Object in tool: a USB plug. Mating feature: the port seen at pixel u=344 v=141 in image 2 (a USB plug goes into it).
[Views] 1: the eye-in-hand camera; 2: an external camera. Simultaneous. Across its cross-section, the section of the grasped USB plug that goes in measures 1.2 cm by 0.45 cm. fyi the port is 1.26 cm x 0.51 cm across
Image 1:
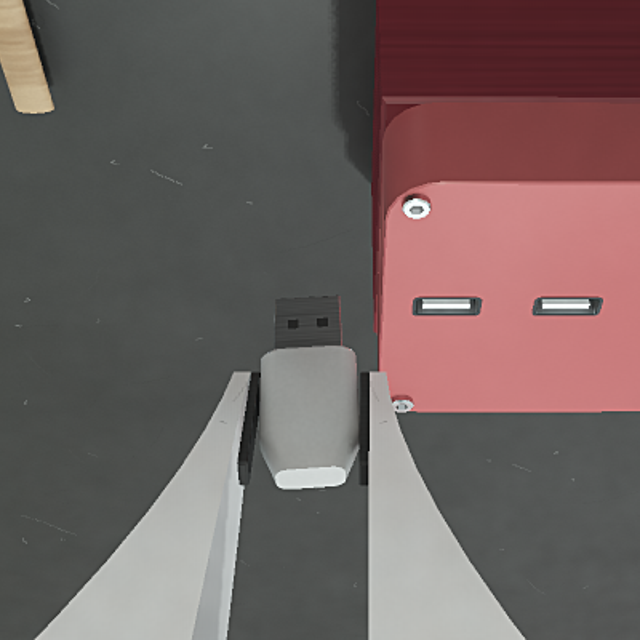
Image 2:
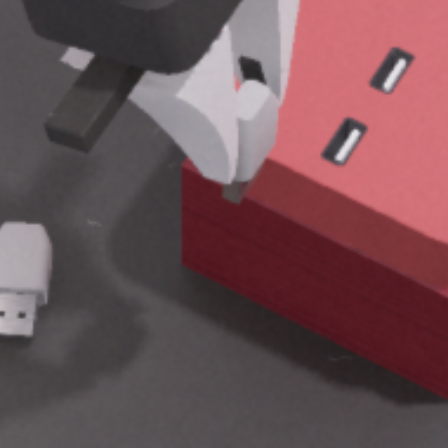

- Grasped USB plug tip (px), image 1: [307, 303]
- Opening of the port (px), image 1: [446, 306]
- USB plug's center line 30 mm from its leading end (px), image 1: [310, 462]
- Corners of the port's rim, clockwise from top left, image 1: [416, 299], [478, 299], [476, 313], [415, 314]
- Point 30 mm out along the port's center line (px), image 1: [459, 451]
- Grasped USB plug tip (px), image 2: [242, 183]
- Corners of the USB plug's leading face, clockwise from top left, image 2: [246, 161], [262, 169], [238, 205], [221, 197]
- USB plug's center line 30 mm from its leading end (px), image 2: [248, 106]
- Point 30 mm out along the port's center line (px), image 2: [350, 70]
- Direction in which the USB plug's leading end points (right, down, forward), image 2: [-0.08, 0.67, 0.74]
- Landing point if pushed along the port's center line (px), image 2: [241, 201]
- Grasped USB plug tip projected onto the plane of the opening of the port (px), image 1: [309, 267]

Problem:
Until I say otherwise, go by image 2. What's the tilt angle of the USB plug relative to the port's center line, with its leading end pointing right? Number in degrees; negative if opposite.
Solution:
-1

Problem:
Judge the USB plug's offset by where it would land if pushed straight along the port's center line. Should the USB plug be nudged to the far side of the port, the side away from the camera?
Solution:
Yes

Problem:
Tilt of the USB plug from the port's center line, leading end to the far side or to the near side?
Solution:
Near side

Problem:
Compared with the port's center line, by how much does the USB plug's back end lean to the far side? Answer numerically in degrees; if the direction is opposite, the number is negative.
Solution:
3

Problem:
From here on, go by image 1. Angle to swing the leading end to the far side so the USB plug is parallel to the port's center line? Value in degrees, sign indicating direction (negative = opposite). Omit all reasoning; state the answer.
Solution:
0

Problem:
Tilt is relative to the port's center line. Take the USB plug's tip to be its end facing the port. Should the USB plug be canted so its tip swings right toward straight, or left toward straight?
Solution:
Right

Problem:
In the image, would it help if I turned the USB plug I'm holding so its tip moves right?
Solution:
Yes
